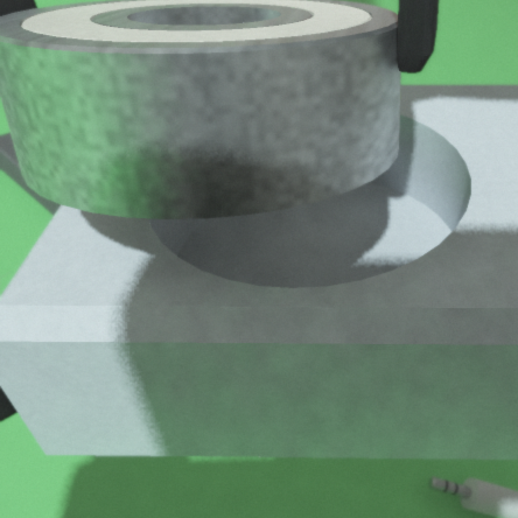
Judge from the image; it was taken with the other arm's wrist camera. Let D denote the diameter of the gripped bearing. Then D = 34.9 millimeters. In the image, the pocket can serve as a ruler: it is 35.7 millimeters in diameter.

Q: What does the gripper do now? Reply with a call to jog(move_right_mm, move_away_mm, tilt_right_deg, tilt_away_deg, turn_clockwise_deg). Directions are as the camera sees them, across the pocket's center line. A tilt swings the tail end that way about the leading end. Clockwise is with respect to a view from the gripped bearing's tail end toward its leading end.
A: jog(8.8, 3.5, -4, -13, 0)
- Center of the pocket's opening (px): (311, 177)
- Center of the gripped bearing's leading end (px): (220, 145)
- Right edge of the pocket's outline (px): (463, 159)
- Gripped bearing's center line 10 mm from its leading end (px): (208, 38)
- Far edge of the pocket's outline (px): (294, 104)
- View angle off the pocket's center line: 57°
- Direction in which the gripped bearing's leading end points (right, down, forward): [-0.01, 0.88, 0.48]
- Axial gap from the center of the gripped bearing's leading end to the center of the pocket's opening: 7.2 mm
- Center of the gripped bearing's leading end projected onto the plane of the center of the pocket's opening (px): (232, 205)
